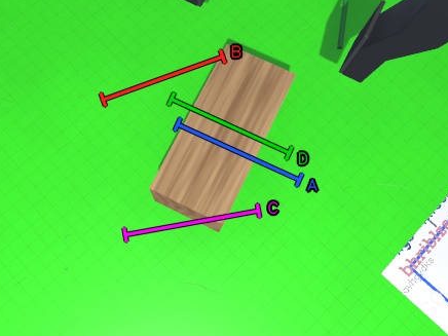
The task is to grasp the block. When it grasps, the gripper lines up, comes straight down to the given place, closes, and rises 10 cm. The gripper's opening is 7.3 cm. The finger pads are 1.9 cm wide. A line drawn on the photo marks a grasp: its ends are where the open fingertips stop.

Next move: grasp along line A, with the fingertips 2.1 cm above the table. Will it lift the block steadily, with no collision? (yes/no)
yes
